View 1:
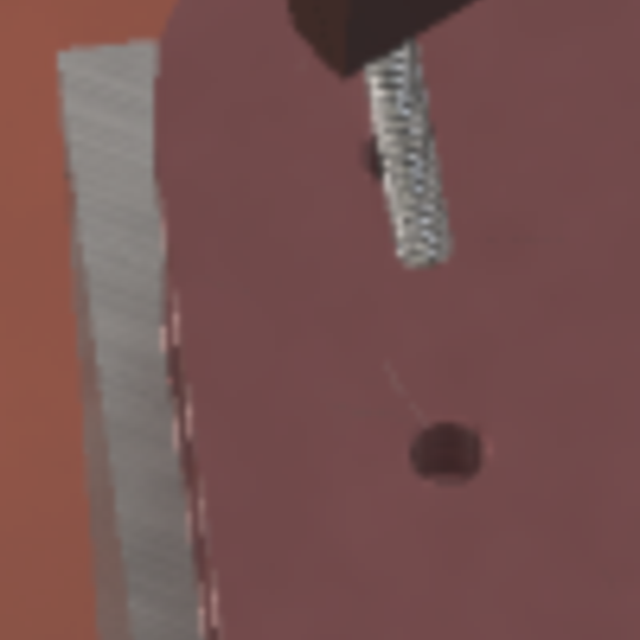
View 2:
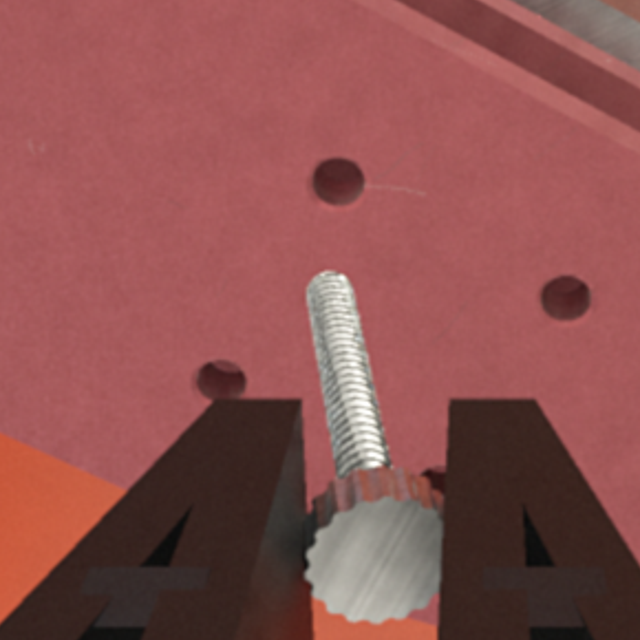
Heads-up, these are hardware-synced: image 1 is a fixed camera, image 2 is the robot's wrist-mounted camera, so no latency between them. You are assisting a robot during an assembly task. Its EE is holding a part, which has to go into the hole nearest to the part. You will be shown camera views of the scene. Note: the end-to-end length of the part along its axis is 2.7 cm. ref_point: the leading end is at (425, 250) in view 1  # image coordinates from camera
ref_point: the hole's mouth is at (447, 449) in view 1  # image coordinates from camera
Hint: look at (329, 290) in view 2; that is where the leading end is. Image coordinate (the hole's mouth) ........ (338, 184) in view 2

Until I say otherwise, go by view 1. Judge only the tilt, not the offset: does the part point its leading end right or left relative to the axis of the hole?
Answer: Right

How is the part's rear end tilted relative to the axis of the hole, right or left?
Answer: Left

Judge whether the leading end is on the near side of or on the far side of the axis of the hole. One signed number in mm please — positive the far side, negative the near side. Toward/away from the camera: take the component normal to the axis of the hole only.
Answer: 1

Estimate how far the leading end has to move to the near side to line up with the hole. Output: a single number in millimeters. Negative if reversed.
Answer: 1

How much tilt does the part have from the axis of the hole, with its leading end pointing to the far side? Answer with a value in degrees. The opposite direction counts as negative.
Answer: -9

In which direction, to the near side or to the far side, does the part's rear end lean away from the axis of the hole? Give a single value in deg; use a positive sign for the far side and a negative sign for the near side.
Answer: 9
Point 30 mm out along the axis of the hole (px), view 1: (443, 120)
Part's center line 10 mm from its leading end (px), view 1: (401, 116)
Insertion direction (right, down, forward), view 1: [-0.03, 0.60, 0.80]
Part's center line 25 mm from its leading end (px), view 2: (376, 535)
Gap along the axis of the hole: 18 mm
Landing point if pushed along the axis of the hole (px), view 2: (352, 178)
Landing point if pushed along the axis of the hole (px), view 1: (427, 440)

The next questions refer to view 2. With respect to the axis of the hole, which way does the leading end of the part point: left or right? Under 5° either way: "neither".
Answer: Left

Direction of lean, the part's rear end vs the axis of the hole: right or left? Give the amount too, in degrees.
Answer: Right, 11°
